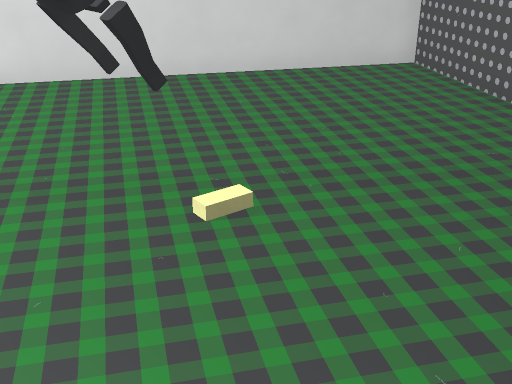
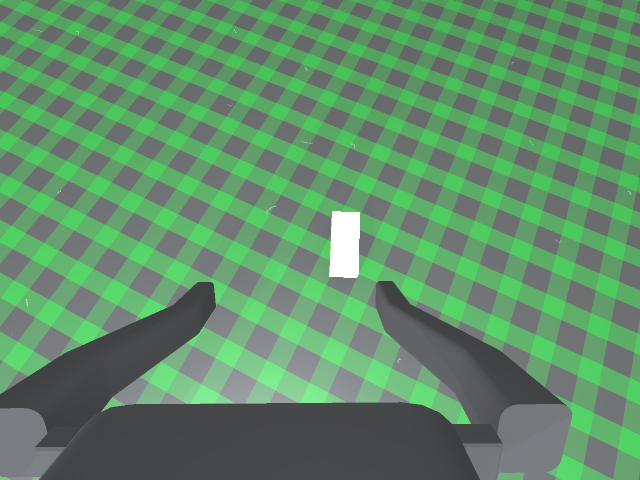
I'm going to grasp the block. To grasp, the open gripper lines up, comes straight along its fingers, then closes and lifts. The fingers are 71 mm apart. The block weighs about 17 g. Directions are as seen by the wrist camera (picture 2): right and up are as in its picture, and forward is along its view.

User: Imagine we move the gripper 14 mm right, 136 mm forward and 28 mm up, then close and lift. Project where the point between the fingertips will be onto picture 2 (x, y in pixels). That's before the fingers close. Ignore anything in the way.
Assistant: (323, 235)

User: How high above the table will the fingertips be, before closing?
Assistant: 12 mm

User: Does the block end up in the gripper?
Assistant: Yes

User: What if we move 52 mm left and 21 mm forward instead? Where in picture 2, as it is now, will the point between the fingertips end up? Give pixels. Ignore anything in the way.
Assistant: (195, 288)

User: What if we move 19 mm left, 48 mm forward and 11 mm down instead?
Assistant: (268, 300)

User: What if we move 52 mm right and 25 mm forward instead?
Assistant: (399, 287)

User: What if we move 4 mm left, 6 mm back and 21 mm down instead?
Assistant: (285, 347)

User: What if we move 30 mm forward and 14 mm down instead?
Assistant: (299, 312)

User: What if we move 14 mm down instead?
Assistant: (295, 327)

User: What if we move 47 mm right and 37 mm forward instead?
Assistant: (385, 284)
